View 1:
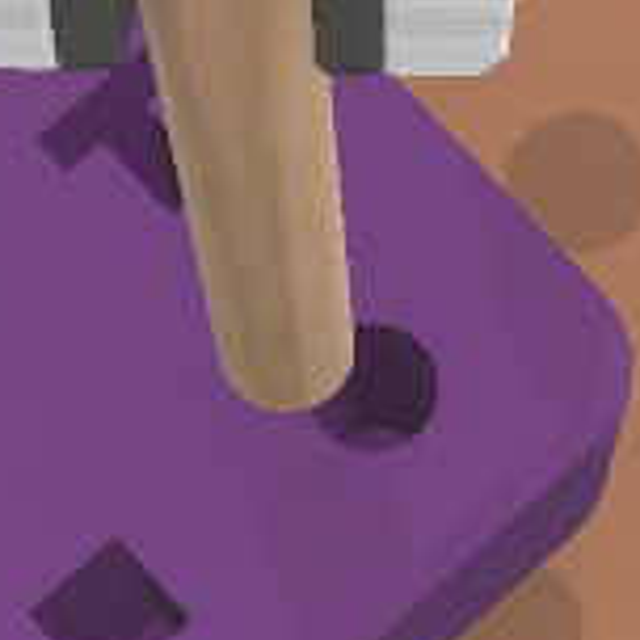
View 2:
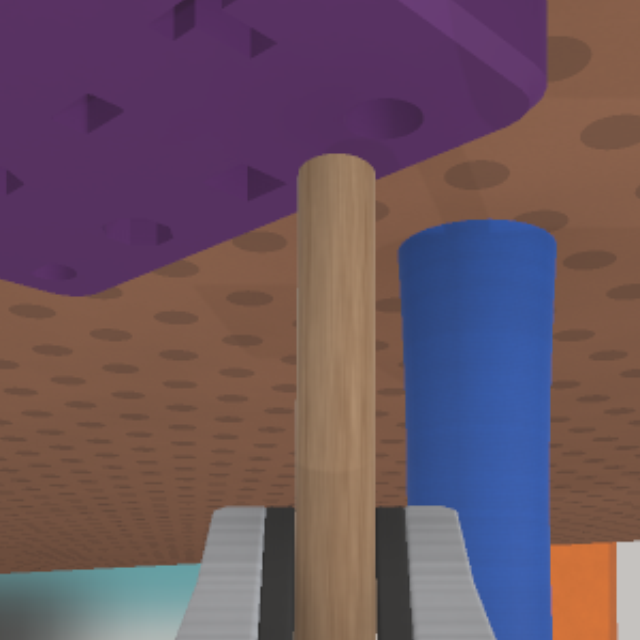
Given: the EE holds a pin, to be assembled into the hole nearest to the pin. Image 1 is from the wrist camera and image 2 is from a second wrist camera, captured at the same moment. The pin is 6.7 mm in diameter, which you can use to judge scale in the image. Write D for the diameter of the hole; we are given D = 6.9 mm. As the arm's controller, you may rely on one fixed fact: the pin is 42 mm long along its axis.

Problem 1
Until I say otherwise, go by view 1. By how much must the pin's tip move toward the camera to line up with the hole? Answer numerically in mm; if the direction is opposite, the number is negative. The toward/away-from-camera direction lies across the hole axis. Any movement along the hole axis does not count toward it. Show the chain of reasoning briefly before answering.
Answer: View 1: tip at (286, 349), hole at (371, 387)
View 2: tip at (336, 175), hole at (383, 119)
Let g be the gap along the axis, d the offset away from view 1's camera, and s the offset to the right in view 1
s ≈ -4.0 mm
In view 1 it looks 2.2 mm out along the axis: 0.32 g + 0.94 d + 0.05 s = 2.2
In view 2 it looks 4.3 mm out along the axis: 0.89 g - 0.46 d - 0.05 s = 4.3
Solving: g = 5.0 mm, d = 0.8 mm
So: +0.8

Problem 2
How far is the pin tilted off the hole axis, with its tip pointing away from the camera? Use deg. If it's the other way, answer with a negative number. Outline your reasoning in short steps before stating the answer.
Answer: If it were straight, the pin would be seen about 20° from end-on
It's seen about 26° from end-on
Its tail end leans 26 - 20 = 6° away from the camera, so its tip points toward the camera
So: -6
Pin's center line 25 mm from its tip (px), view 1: (240, 58)
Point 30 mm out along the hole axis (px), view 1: (347, 128)
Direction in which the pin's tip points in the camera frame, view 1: [0.00, 0.24, 0.97]
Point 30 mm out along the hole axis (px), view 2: (384, 465)
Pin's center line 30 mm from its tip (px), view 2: (335, 517)
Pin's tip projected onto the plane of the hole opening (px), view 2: (336, 118)
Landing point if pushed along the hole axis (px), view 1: (293, 383)

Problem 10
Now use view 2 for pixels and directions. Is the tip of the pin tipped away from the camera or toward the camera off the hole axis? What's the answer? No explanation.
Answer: Away

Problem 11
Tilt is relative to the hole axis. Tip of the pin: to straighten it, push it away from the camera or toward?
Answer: Toward
